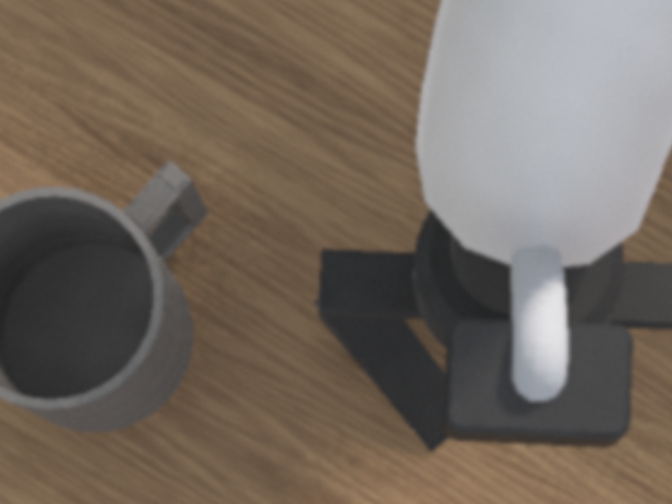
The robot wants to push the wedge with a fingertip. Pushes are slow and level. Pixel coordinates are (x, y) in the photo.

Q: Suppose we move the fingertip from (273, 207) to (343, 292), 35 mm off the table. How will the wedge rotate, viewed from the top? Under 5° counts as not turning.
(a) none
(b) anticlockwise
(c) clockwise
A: a
